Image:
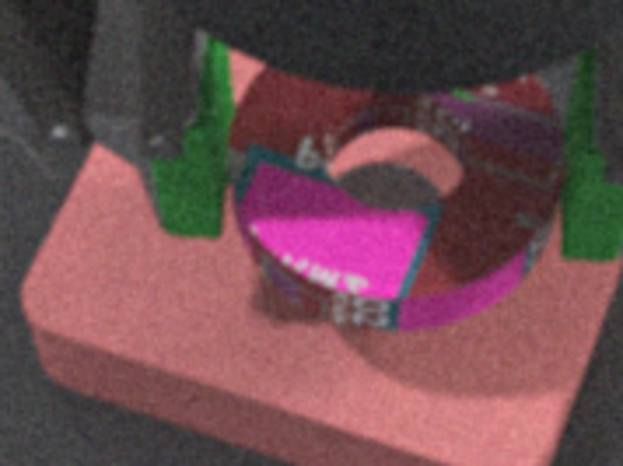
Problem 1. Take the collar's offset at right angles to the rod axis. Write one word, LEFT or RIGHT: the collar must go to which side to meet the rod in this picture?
LEFT
